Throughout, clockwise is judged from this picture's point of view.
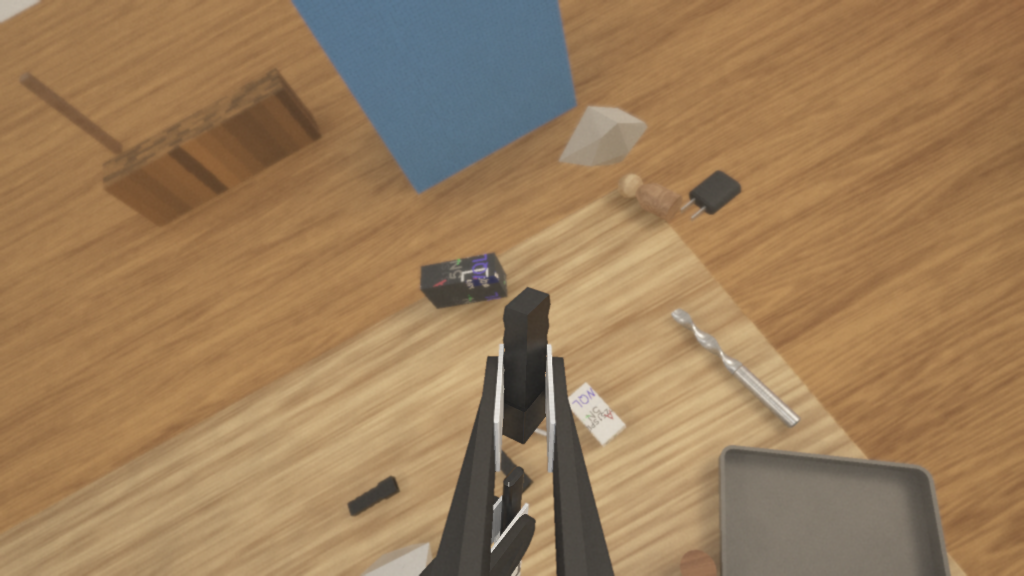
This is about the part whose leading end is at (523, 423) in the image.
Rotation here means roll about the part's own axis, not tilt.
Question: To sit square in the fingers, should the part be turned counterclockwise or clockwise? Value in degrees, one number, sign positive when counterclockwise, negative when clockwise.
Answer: 30
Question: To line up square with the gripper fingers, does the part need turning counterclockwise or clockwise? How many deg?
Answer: 30° counterclockwise
